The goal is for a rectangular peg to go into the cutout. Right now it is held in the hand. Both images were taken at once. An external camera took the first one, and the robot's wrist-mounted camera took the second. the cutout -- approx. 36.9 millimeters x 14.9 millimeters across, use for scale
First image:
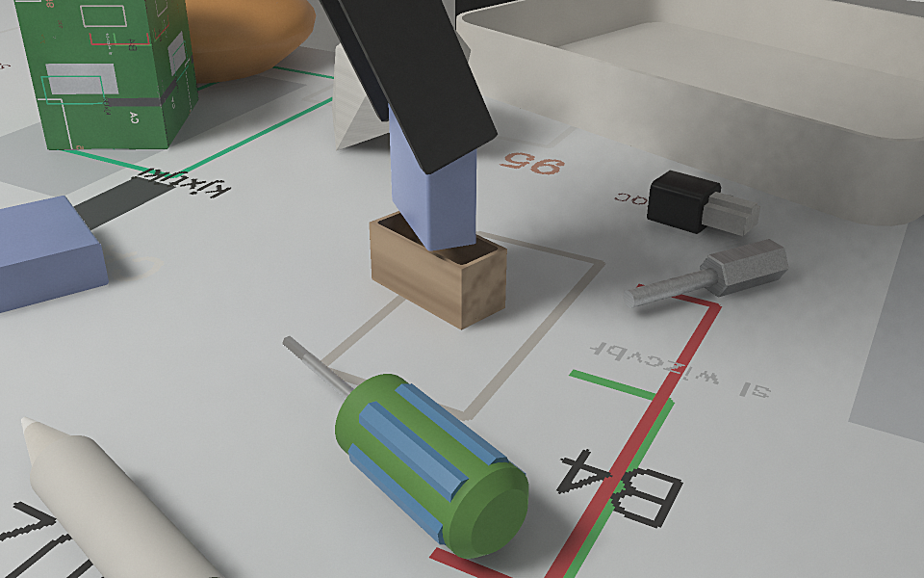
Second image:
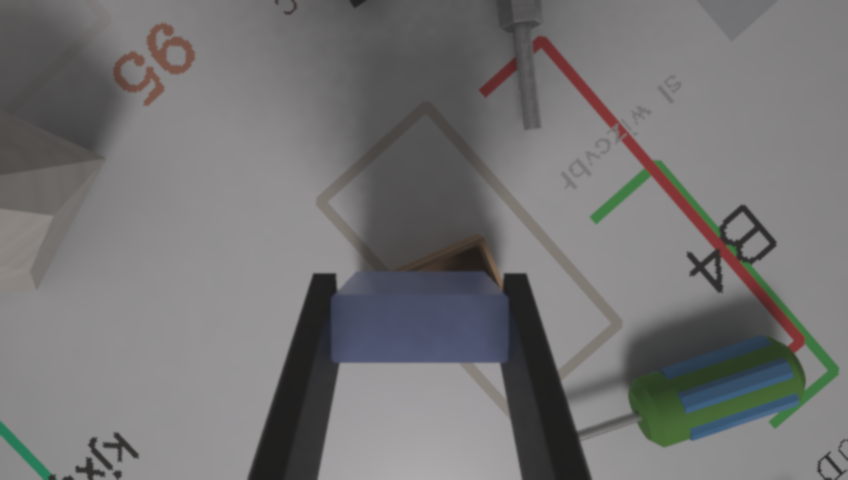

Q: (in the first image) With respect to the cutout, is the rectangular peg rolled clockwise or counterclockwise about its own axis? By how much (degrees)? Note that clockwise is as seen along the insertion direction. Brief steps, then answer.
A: Across its leading end, its midline runs from (408, 224) to (455, 216)
Matched to the cutout, that would run from (413, 227) to (450, 213)
So it's rolled about 24° clockwise
Final answer: 24 degrees clockwise

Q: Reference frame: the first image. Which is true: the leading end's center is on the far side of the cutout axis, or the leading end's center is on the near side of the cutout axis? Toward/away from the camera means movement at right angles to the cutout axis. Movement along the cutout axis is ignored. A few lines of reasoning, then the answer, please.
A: Leading end at (432, 220), cutout at (436, 235)
Gap along the axis ≈ 3.3 mm
Pushed straight in, it lands at (432, 230)
Its miss has a component of 4.3 px to the far side
Scale that way ≈ 1.55 px/mm
Offset = 4.3 / 1.55 = 2.8 mm
Final answer: Far side
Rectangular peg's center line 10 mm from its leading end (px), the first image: (431, 188)
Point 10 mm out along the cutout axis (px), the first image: (435, 203)
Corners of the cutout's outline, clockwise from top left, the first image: (375, 222), (413, 207), (500, 248), (461, 265)
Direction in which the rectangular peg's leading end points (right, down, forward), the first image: [0.00, 0.87, 0.50]
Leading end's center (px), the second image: (419, 297)
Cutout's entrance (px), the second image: (430, 294)
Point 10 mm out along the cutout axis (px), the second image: (431, 300)
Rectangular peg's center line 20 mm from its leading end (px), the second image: (419, 310)
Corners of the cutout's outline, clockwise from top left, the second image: (359, 296), (481, 243), (502, 292), (380, 345)
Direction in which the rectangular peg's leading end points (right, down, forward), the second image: [-0.01, -0.06, 1.00]
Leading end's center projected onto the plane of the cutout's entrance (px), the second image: (419, 295)

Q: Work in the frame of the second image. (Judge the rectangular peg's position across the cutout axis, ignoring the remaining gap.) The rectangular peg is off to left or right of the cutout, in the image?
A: Left

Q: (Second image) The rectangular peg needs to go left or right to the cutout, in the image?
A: Right
